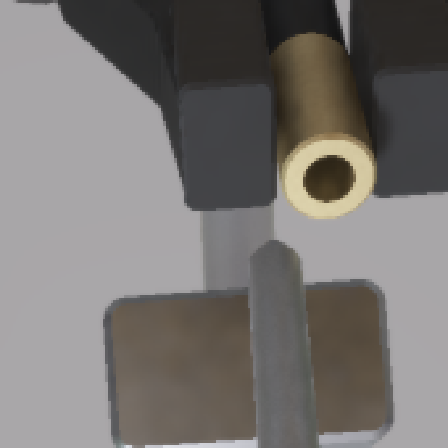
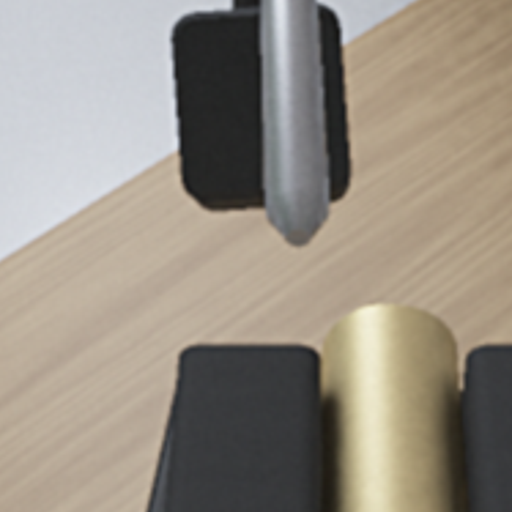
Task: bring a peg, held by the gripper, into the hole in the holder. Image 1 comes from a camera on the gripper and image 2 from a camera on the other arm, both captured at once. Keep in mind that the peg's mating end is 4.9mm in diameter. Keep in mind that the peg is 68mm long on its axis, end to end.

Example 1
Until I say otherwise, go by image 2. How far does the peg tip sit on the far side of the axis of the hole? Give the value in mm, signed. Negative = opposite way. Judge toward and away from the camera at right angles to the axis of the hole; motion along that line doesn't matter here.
0
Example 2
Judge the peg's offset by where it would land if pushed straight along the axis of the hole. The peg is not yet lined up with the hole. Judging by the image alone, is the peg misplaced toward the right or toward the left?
Toward the left
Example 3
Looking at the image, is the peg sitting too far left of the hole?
Yes
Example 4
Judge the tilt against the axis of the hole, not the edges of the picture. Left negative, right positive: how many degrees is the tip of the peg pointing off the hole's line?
2°
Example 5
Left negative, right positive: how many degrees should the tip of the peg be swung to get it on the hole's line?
-2°
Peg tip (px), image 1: (273, 247)
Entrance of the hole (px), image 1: (329, 179)
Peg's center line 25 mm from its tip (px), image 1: (287, 428)
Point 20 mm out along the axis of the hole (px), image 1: (354, 300)
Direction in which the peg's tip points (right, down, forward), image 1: [-0.01, -0.73, 0.68]
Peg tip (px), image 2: (298, 238)
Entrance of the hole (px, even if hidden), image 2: (389, 348)
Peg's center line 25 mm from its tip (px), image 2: (290, 35)
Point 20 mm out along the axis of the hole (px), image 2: (382, 161)
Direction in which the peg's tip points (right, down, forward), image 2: [0.04, 0.73, -0.68]
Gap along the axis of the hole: 12 mm
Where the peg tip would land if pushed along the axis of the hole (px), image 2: (296, 353)
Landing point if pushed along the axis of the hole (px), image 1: (262, 179)
